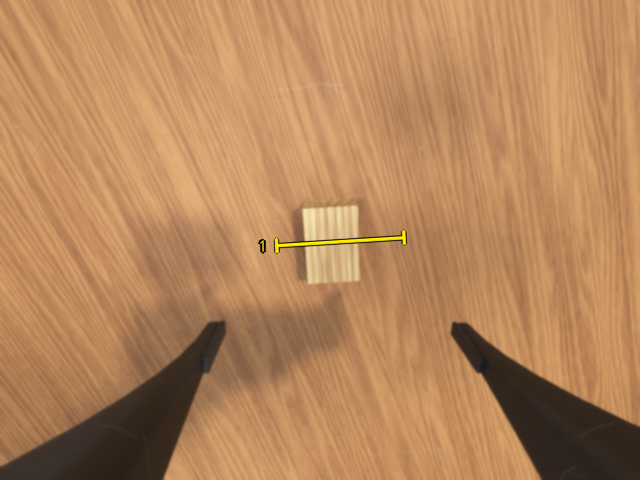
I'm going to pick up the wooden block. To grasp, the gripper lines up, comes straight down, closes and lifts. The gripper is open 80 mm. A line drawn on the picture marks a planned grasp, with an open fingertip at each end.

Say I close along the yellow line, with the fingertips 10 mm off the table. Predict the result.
It's held firmly, and lifts cleanly.

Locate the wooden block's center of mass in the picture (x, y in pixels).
(331, 240)
